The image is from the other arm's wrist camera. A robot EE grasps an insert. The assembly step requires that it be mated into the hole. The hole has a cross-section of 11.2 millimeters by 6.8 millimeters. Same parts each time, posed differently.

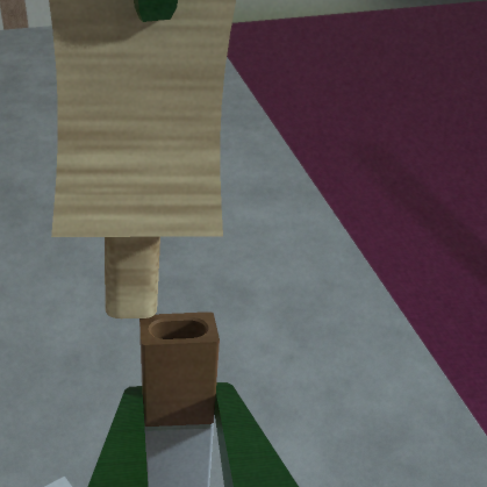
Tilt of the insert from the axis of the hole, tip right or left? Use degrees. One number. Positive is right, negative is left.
-2.9

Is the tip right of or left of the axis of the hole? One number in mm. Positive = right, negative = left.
-9.6

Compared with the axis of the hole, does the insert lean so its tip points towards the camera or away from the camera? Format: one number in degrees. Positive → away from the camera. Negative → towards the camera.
-6.3

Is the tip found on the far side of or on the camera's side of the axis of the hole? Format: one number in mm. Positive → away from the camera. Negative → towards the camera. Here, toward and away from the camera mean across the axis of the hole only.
+5.3

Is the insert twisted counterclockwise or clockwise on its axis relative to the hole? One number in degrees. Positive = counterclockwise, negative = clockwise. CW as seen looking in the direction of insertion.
+2.0

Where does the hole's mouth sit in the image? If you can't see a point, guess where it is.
(178, 327)

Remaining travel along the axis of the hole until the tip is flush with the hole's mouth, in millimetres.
0.6 mm

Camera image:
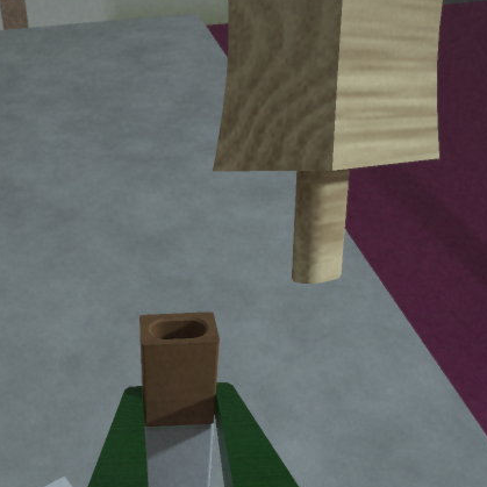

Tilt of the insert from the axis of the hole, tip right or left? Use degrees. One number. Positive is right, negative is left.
+4.4

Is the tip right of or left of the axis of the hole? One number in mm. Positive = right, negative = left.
+25.8

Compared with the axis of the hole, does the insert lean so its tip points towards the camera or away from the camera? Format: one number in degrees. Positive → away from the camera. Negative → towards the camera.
-17.3

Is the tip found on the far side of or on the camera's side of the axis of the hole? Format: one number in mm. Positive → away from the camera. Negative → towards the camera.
+7.8

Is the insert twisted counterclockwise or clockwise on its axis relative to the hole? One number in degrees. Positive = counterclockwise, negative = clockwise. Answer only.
+35.5

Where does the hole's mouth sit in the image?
(178, 327)

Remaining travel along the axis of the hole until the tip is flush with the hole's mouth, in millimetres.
8.4 mm
